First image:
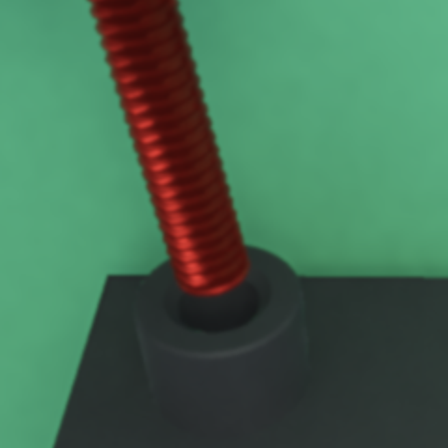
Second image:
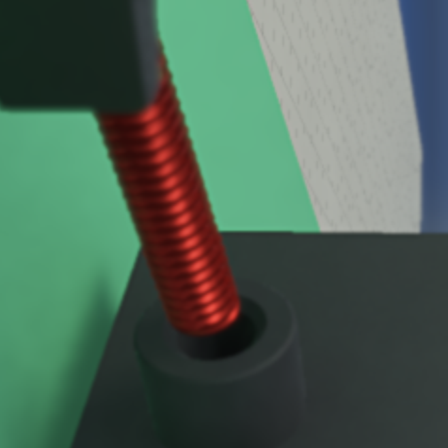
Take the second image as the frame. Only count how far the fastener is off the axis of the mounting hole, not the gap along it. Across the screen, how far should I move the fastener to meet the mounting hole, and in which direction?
0.8 mm to the right
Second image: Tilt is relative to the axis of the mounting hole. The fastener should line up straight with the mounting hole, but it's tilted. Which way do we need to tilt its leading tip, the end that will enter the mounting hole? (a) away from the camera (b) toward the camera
b
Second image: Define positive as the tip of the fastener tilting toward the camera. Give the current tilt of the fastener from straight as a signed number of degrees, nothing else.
-5
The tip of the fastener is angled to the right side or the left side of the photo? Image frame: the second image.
It is angled to the right side.
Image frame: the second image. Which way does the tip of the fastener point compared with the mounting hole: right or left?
Right
